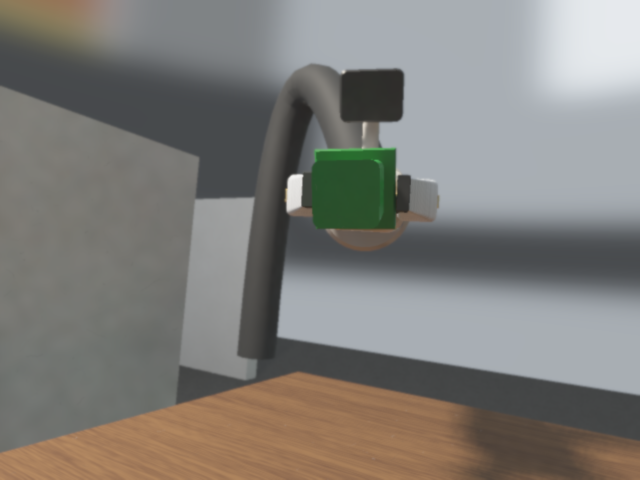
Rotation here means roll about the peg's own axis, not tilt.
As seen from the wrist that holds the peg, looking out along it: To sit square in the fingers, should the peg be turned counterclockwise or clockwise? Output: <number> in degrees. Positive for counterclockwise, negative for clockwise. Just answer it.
3

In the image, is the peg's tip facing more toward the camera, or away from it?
Toward

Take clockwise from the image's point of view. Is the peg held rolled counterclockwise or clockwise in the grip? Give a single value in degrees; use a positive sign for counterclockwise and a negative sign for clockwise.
3

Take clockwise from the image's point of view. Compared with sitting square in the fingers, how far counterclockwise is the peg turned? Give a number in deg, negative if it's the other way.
3
